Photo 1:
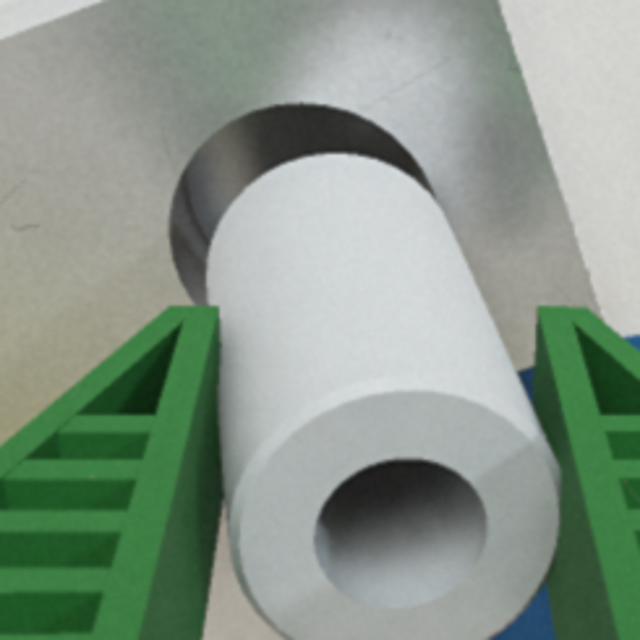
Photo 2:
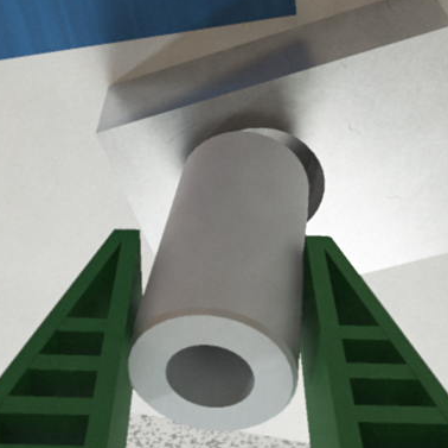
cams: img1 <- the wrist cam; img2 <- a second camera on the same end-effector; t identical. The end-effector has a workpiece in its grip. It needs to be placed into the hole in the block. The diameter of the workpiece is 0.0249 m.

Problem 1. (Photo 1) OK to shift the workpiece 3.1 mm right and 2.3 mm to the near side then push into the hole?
Not yet. That move goes the wrong way. Tilt the workpiece's tail end 7° left, pivoting on its tip. Move the workpiece 3.1 mm left and 2.3 mm to the near side. Then guide it straight in.
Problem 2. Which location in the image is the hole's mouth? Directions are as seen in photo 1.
(305, 236)
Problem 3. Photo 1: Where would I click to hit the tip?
(333, 276)
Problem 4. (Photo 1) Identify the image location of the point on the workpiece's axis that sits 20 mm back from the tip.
(356, 362)
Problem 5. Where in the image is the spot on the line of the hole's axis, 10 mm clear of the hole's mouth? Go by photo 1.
(301, 274)
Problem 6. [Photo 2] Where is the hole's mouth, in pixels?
(257, 189)
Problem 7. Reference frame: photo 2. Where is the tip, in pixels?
(243, 189)
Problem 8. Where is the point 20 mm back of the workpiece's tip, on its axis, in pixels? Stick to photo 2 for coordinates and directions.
(232, 251)
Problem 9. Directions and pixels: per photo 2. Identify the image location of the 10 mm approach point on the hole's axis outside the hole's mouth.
(259, 218)
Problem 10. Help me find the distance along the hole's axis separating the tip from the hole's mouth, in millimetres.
4.1
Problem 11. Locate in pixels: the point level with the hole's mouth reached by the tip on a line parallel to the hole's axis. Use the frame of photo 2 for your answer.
(243, 177)
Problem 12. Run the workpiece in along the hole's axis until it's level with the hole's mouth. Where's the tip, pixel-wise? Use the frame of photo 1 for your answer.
(334, 261)
